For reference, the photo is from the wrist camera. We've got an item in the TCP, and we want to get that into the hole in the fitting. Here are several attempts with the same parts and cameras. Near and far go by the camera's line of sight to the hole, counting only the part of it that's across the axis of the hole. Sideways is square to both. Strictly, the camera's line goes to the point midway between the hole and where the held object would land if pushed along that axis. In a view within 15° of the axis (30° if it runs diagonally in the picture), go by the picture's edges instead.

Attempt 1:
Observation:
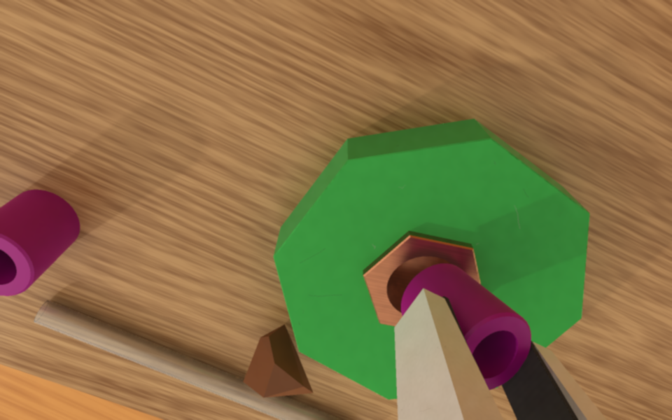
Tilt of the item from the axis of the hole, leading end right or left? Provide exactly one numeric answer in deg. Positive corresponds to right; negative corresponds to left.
-21
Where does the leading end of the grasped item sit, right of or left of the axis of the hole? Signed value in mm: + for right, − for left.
2.5
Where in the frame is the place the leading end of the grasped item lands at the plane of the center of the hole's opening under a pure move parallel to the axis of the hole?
[432, 287]
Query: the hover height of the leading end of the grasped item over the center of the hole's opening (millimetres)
5.4 mm

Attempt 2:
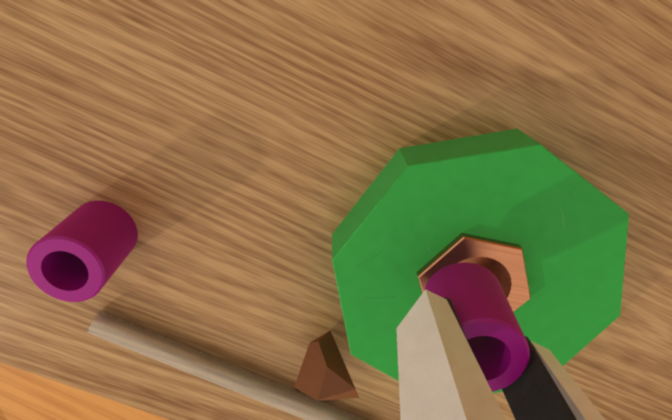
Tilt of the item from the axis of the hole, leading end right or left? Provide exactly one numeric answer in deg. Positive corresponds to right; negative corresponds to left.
4
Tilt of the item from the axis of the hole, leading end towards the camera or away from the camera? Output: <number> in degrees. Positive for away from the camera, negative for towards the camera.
3
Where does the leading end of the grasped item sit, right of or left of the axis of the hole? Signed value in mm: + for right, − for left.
-4.9
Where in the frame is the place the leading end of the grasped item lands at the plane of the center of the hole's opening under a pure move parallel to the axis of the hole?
[453, 276]
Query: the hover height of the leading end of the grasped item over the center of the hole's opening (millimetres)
11.5 mm

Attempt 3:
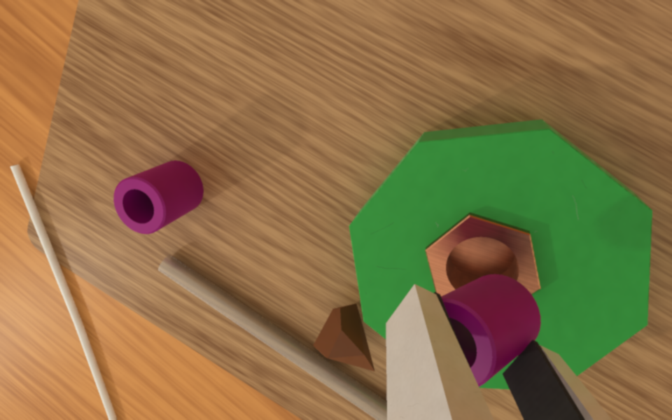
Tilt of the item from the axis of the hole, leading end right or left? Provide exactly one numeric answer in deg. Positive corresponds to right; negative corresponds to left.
27
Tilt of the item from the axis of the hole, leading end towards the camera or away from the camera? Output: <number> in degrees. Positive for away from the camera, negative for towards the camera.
12
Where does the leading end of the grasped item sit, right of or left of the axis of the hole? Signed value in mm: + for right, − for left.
5.0
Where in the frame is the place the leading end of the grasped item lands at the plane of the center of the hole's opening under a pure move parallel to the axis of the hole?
[497, 279]
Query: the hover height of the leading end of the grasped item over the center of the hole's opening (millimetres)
21.8 mm

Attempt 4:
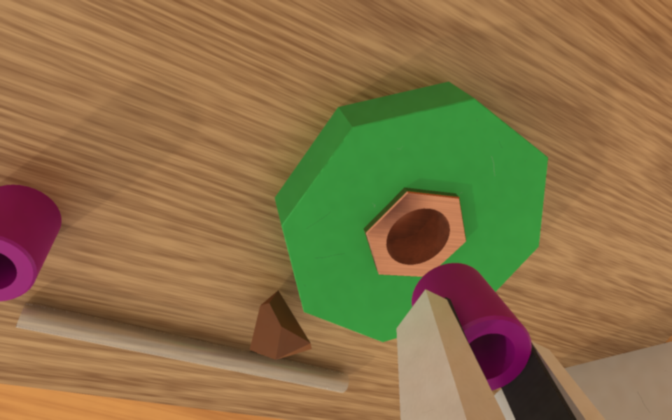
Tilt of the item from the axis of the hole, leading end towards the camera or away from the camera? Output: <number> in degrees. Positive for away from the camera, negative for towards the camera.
11
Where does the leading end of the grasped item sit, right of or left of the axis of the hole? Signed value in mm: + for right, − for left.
-2.3
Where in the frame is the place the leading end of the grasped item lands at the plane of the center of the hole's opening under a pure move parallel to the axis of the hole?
[415, 245]
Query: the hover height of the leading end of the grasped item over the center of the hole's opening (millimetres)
28.0 mm

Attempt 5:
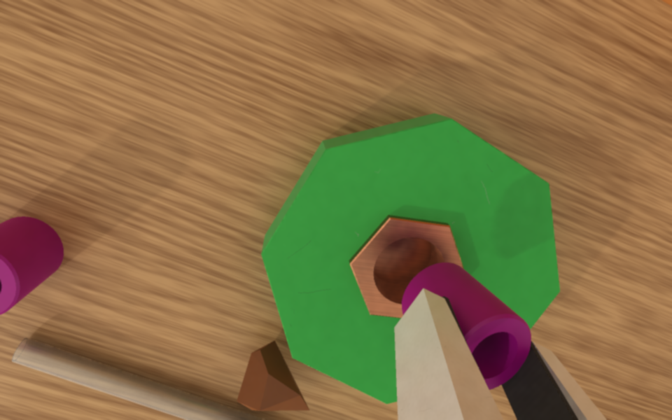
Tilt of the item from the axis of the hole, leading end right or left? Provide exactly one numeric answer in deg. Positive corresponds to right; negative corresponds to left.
-9
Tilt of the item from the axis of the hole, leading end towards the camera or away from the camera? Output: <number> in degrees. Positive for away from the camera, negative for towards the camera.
-12
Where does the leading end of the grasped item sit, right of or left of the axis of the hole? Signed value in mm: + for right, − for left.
3.3
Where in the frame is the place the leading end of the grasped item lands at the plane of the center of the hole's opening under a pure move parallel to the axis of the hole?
[426, 279]
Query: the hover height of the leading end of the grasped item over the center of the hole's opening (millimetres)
12.6 mm

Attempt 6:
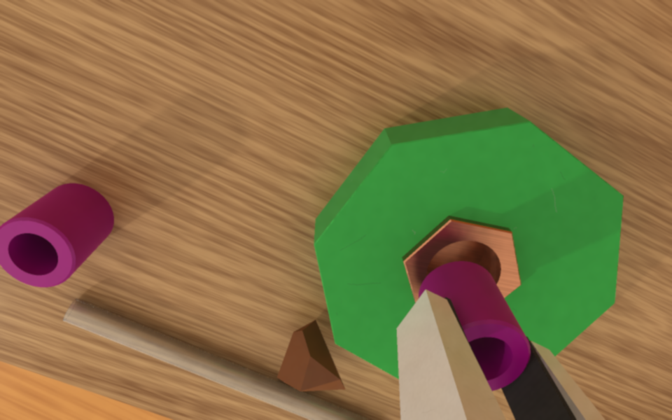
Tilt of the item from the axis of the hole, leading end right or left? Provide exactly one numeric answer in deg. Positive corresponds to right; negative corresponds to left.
1
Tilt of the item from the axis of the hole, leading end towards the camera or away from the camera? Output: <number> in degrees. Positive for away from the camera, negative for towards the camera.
0
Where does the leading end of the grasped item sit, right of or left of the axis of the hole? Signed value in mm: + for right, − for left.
-4.5
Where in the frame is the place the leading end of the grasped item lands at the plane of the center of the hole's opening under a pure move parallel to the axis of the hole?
[450, 280]
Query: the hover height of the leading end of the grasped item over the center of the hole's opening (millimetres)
7.9 mm

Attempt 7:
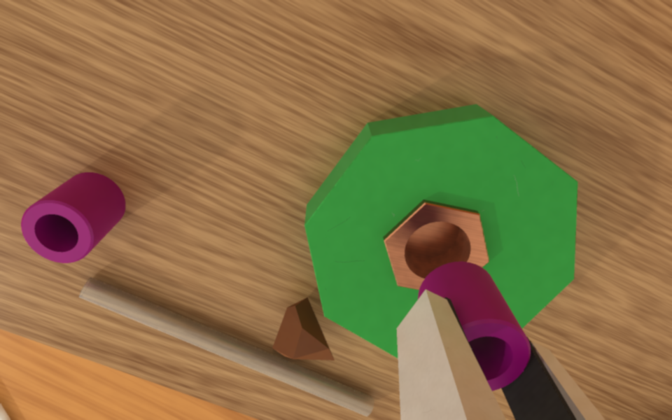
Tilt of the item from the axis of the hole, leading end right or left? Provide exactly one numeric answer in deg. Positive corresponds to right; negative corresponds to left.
0
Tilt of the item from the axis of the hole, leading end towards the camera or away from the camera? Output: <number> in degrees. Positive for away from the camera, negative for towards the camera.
0
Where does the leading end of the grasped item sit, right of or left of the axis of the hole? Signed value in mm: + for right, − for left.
0.0
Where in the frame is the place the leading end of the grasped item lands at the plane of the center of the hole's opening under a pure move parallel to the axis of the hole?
[437, 251]
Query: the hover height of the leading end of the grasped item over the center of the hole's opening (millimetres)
27.3 mm

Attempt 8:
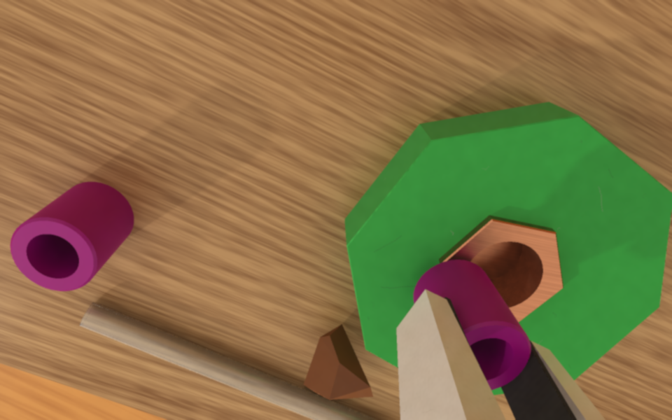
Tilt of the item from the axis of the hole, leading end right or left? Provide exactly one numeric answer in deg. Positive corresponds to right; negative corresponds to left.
-3
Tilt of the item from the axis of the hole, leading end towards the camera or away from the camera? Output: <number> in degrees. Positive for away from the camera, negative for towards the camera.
-4
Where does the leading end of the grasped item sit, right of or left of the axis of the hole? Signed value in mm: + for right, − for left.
-16.0
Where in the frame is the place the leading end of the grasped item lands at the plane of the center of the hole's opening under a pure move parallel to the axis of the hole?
[450, 290]
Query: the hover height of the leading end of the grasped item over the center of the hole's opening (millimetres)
1.2 mm
